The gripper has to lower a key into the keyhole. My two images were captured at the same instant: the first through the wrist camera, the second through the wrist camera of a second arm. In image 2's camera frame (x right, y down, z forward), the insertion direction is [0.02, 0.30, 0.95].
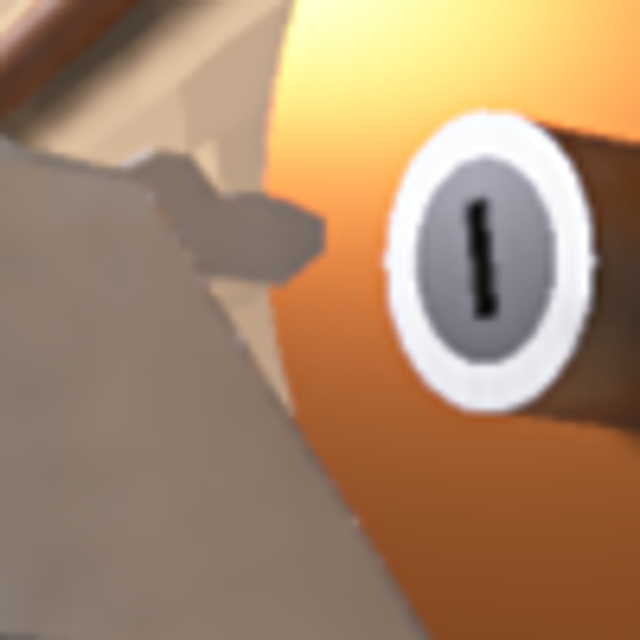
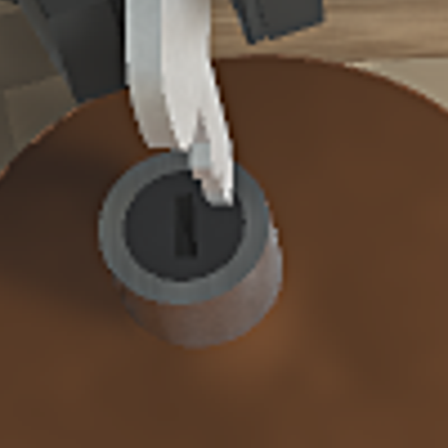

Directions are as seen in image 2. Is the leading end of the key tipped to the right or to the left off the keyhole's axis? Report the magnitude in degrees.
Left, 1.1 deg
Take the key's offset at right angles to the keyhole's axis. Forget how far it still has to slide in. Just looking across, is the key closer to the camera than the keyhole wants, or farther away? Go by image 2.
closer
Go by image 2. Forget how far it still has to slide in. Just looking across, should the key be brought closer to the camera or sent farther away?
farther away
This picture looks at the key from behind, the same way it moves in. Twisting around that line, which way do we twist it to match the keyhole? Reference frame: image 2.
Counterclockwise.
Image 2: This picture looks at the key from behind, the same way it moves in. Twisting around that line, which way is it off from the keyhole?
Clockwise.
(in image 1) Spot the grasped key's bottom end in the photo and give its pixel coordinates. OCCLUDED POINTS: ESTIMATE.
[316, 234]
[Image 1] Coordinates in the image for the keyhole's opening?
[481, 258]
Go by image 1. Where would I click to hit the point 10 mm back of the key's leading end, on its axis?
[183, 213]
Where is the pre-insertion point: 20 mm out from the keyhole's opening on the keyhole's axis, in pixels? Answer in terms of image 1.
[213, 212]
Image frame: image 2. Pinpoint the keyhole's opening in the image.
[184, 225]
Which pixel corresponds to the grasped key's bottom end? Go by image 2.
[221, 193]
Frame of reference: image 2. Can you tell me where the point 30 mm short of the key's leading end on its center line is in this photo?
[181, 47]
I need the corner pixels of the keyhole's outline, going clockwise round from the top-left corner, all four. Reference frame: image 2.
[171, 195], [193, 193], [196, 256], [175, 258]
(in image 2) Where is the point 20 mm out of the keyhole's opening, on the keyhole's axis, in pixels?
[153, 138]
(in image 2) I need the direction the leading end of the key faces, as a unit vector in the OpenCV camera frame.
[0.00, 0.31, 0.95]
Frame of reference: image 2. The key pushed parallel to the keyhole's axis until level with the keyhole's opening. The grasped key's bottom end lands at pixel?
[232, 230]
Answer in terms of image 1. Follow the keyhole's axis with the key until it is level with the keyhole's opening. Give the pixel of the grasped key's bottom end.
[426, 253]
